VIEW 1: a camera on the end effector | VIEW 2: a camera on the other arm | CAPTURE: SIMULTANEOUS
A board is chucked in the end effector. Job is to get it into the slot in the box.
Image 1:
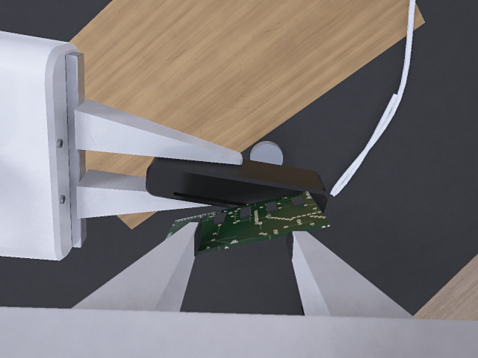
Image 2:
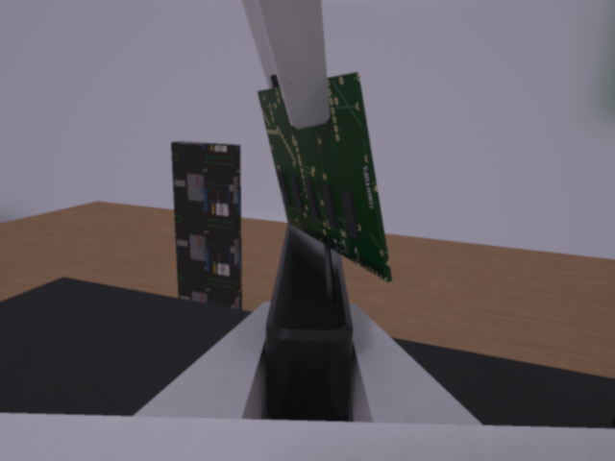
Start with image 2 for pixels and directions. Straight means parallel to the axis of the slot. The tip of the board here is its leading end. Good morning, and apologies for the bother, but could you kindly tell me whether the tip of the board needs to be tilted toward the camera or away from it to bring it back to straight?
Toward
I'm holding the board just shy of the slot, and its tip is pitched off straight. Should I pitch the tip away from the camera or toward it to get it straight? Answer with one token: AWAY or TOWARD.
TOWARD
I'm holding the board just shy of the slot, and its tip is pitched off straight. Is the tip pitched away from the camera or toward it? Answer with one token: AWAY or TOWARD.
AWAY
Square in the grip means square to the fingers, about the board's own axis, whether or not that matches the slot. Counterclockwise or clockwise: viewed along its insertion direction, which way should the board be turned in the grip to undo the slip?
It should be turned clockwise in the grip.
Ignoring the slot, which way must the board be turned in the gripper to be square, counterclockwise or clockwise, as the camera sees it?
It must be turned clockwise in the gripper.
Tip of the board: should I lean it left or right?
Left.
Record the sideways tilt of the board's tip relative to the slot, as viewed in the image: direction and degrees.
Right, 13°
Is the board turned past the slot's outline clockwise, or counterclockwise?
counterclockwise
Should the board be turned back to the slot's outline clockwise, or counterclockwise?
clockwise
